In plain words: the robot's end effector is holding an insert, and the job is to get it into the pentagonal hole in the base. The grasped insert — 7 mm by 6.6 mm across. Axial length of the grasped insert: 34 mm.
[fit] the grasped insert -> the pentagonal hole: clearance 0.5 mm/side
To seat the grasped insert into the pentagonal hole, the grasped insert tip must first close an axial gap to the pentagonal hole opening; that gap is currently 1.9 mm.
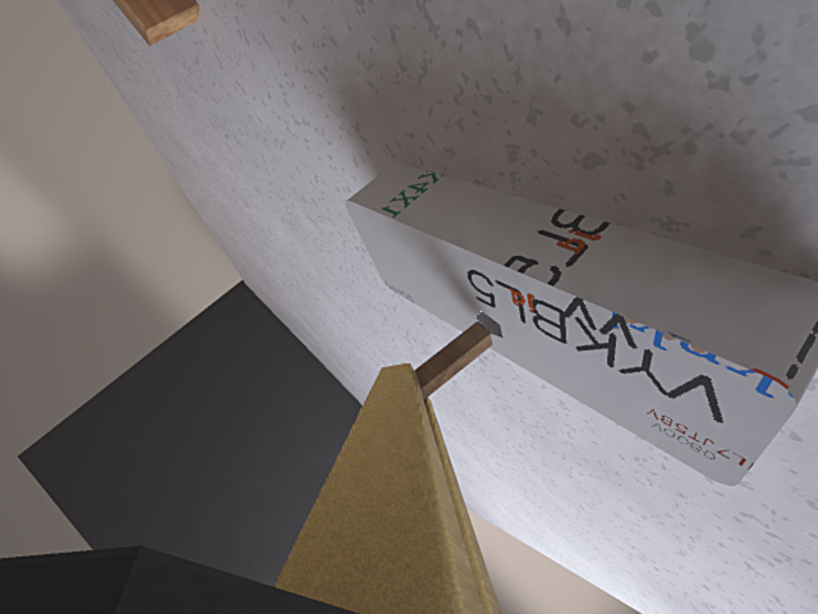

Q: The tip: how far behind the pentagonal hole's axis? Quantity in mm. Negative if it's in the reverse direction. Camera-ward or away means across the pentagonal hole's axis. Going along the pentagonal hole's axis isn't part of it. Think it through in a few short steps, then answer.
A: Tip at (484, 331), pentagonal hole at (489, 324)
Gap along the axis ≈ 1.9 mm
Pushed straight in, it lands at (489, 326)
Its miss has a component of 1.1 px away from the viewer
Scale that way ≈ 1.69 px/mm
Offset = 1.1 / 1.69 = 0.7 mm
Answer: 0.7
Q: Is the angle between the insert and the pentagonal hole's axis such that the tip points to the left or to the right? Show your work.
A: Tip at (484, 331)
10 mm back along its center line: (451, 357)
If it were straight, that would be at (456, 361)
The difference has a component of 6.1 px to the left
At about 4.41 px/mm, that's 6.1 / 4.41 = 1.4 mm
Its tail end leans asin(1.4 / 10) = 8° that way, so its tip points to the right
Answer: right
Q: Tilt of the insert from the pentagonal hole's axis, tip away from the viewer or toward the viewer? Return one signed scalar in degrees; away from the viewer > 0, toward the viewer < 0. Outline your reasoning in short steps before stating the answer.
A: If it were straight, the insert would be seen about 68° from end-on
It's seen about 72° from end-on
Its tail end leans 72 - 68 = 4° away from the viewer, so its tip points toward the viewer
Answer: -4
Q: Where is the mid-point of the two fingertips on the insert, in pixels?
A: (407, 383)
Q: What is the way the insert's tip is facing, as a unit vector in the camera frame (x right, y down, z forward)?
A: [0.79, -0.58, 0.21]
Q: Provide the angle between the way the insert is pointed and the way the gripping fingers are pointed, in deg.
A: 55 degrees
